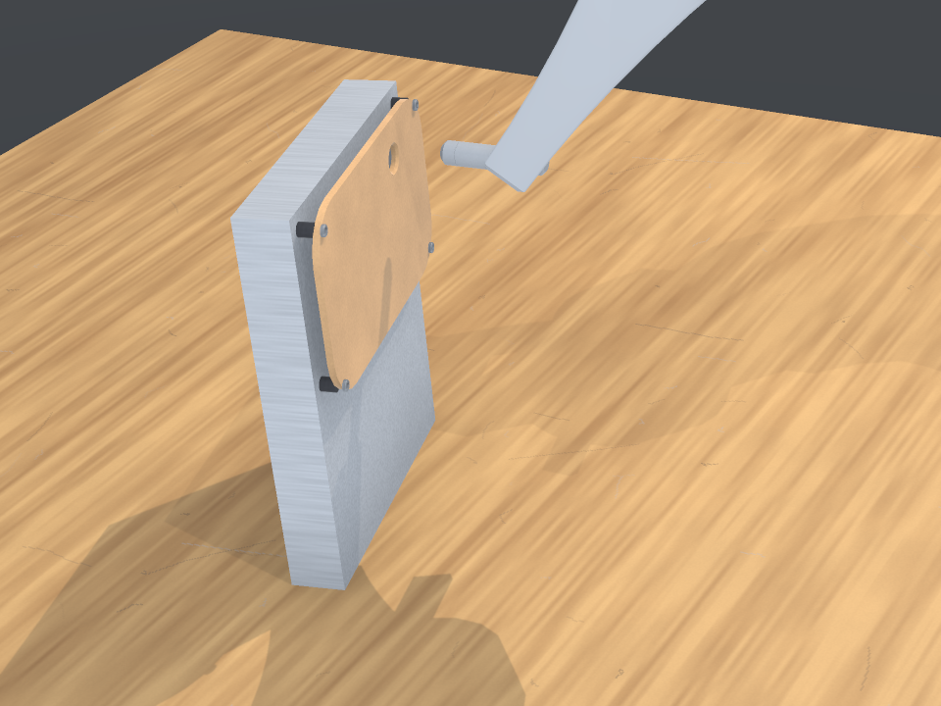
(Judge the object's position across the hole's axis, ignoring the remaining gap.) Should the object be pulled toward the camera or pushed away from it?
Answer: pulled
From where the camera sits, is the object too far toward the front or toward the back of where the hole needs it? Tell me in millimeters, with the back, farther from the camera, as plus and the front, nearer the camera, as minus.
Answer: +3 mm
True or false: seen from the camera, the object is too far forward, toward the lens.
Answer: False
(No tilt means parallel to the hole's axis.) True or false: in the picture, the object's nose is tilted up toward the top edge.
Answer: True
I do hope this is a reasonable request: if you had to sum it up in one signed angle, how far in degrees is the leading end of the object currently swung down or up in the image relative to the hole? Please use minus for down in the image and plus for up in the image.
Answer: +4°
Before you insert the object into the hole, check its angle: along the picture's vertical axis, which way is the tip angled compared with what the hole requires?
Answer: Up
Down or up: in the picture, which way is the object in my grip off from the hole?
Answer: up
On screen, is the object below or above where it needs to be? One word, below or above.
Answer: above
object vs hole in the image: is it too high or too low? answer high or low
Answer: high
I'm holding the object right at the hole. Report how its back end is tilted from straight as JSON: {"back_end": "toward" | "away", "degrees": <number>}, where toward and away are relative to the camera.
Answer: {"back_end": "toward", "degrees": 5}
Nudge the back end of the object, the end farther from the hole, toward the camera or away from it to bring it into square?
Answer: Away from it
